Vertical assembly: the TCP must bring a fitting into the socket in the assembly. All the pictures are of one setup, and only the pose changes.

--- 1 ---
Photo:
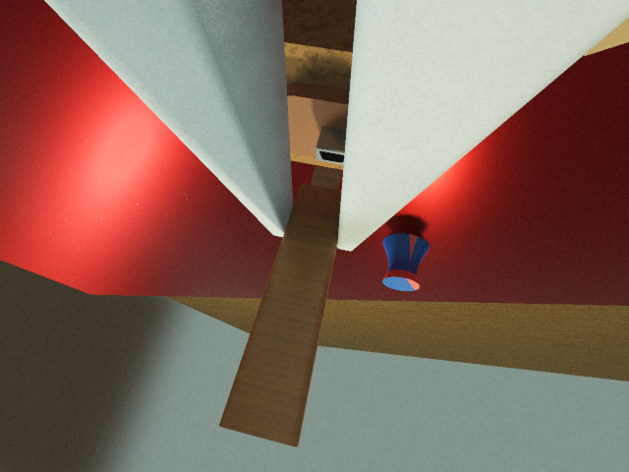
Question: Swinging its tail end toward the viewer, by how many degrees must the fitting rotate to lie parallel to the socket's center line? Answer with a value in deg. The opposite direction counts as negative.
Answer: 0

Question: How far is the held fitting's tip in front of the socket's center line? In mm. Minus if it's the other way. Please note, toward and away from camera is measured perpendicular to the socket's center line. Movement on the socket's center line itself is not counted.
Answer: 0.0

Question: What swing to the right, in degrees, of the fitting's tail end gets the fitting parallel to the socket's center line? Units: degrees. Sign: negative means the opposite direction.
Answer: 0

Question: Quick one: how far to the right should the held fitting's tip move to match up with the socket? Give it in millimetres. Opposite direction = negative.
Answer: 0.0

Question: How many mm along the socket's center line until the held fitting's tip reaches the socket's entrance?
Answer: 6.1 mm

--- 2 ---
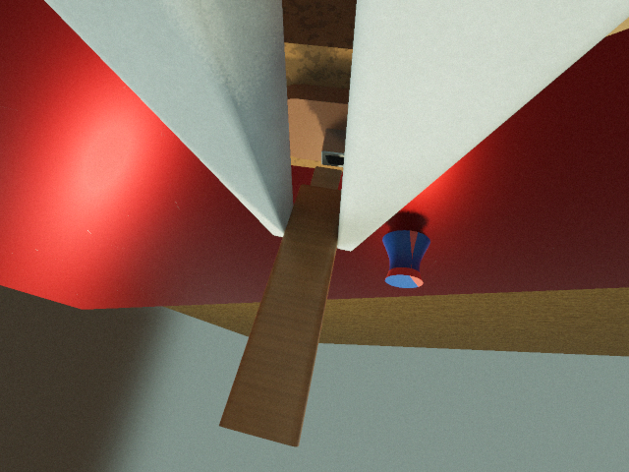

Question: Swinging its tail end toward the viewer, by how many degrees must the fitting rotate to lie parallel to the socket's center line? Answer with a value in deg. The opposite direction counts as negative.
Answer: 0

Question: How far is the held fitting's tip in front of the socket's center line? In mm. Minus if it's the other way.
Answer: -4.4

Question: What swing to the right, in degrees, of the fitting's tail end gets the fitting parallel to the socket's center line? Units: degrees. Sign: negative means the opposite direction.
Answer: 4

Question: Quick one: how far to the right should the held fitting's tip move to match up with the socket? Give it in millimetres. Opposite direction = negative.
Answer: 2.8

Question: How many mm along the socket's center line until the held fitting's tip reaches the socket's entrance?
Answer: 1.7 mm

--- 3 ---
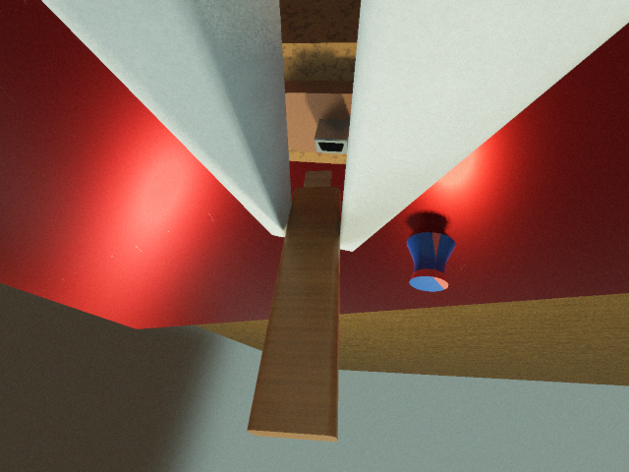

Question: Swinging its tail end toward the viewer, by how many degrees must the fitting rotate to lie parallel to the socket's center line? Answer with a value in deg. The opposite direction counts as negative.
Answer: -8

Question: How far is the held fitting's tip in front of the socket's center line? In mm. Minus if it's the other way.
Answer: -2.0

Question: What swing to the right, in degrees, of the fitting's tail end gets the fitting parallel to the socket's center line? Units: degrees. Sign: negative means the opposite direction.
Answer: -5

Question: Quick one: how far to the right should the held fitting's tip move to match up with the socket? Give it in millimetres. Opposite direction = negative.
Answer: 1.8

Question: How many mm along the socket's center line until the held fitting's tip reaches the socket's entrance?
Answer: 11.5 mm

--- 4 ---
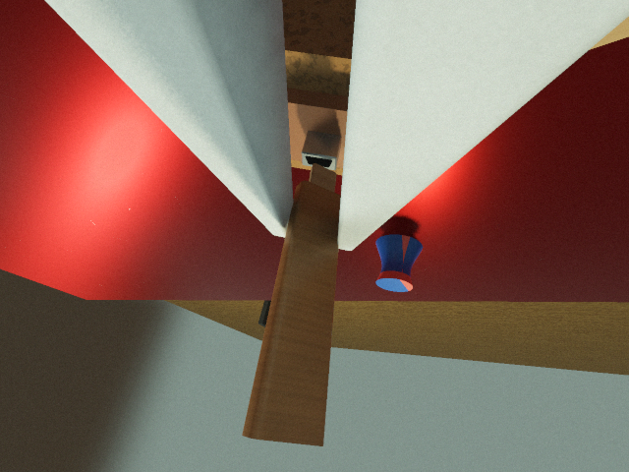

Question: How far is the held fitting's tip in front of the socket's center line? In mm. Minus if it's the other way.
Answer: 0.4

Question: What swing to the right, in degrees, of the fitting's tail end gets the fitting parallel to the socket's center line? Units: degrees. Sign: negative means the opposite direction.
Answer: -5

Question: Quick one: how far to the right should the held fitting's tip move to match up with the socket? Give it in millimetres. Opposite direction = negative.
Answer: -2.0

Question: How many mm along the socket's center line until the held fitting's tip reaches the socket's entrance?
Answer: 3.3 mm

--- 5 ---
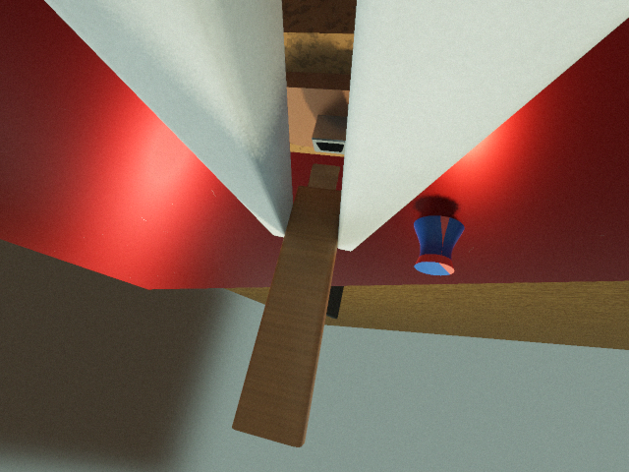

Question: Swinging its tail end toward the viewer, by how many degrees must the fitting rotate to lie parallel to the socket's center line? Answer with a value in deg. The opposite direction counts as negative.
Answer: 6

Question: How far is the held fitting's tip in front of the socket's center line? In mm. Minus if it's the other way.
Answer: -2.1

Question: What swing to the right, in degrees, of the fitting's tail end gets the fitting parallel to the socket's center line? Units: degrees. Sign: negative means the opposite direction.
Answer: -1

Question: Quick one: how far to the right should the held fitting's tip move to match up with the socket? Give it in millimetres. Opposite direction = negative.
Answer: -0.6

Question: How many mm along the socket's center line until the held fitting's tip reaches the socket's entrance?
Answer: 6.4 mm

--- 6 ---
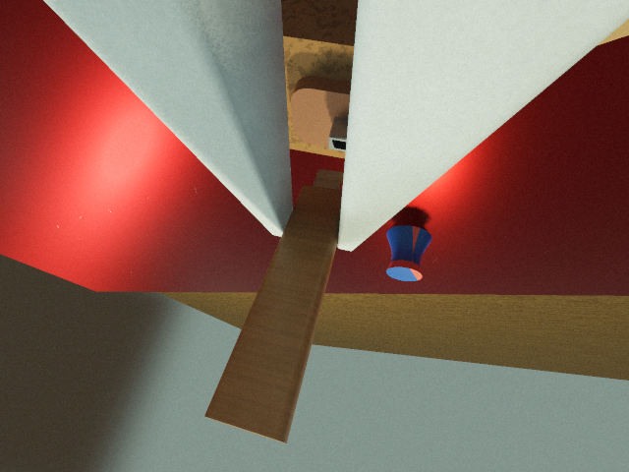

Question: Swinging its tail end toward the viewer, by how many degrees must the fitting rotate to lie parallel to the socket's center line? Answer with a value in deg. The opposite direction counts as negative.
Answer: -5

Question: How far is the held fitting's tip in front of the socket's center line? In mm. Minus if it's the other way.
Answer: 3.9

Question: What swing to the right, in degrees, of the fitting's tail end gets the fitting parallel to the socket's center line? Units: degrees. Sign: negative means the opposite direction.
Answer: 3

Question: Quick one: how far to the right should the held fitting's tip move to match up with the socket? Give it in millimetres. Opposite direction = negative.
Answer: 1.7

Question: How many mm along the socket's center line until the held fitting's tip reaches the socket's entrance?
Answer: 16.4 mm

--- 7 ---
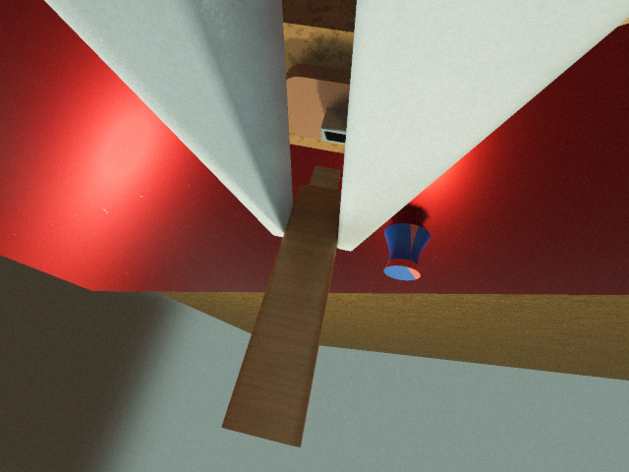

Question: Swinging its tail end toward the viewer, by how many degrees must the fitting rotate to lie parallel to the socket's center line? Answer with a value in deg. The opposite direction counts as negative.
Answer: 0

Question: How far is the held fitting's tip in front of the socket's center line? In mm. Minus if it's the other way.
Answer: 0.0

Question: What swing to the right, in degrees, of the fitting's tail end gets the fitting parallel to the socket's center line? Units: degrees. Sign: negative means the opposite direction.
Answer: -1

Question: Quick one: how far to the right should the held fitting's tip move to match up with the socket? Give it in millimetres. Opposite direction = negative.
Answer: 0.0

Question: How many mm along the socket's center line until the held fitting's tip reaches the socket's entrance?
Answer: 14.8 mm

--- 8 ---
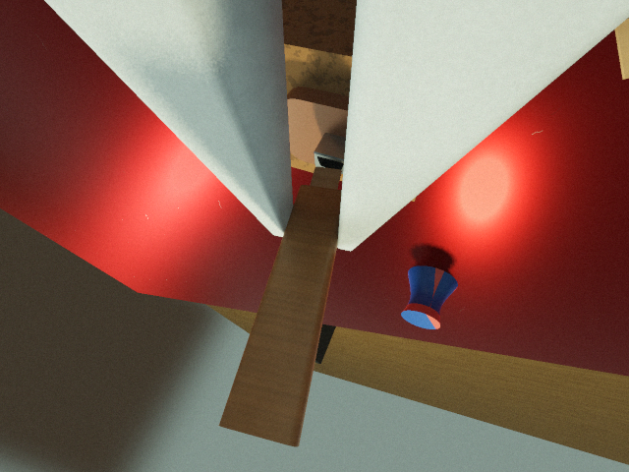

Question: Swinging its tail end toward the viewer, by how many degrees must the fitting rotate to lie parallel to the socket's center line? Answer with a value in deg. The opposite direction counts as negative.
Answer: 0

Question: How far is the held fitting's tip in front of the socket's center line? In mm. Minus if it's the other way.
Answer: -1.7

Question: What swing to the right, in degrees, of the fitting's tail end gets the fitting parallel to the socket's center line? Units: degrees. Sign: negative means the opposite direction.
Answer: -11

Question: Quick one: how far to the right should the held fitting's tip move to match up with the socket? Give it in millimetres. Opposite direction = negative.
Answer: -0.7

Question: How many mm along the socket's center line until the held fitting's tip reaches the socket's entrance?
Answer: 1.7 mm
